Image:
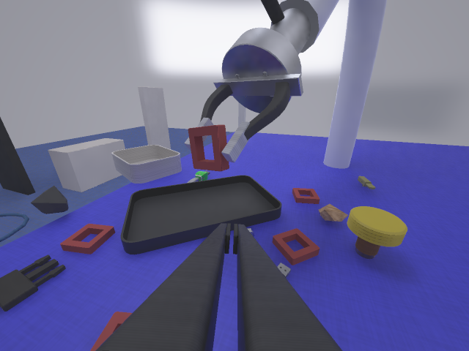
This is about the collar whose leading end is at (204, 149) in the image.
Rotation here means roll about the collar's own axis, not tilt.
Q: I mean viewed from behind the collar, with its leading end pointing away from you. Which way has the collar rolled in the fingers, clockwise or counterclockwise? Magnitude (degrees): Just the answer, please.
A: 10° clockwise
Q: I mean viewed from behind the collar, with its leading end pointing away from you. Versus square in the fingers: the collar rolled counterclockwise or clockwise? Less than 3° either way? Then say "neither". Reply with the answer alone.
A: clockwise
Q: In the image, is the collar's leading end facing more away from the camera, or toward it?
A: toward
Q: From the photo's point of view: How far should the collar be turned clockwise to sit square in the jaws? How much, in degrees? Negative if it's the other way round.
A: 10
